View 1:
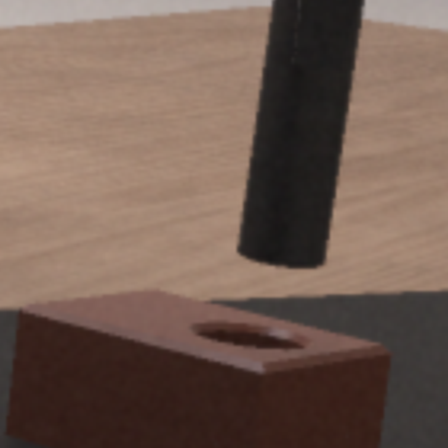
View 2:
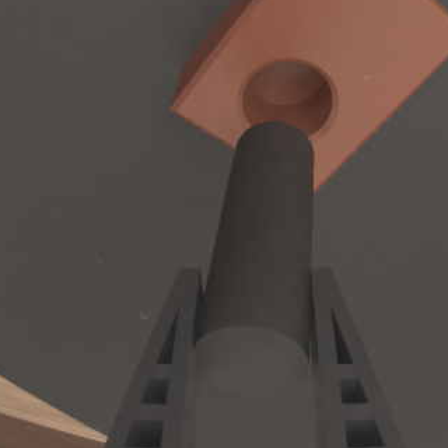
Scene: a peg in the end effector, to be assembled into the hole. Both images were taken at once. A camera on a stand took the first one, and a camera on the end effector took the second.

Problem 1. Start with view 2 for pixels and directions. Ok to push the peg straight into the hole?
Not yet. Tilt the peg's tail end 5 degrees right, pivoting on its tip. Move the peg 4 mm right and 4 mm closer to the camera. Then guide it straight in.

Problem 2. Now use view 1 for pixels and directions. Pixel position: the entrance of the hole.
(250, 335)

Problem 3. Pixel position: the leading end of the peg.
(280, 256)

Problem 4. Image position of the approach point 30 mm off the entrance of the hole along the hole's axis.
(268, 186)

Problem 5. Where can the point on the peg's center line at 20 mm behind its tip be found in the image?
(295, 158)

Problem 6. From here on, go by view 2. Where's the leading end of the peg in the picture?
(274, 155)

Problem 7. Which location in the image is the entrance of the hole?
(287, 105)

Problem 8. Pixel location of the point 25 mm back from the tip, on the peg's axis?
(265, 227)

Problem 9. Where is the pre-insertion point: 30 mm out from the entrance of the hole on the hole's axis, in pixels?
(292, 173)

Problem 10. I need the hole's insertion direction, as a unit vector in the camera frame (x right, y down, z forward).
[-0.04, -0.65, 0.76]

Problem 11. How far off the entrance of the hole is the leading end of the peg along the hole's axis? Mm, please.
17 mm

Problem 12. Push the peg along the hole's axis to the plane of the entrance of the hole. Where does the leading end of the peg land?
(273, 119)

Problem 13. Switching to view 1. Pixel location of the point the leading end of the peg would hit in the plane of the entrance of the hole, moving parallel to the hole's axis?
(270, 340)
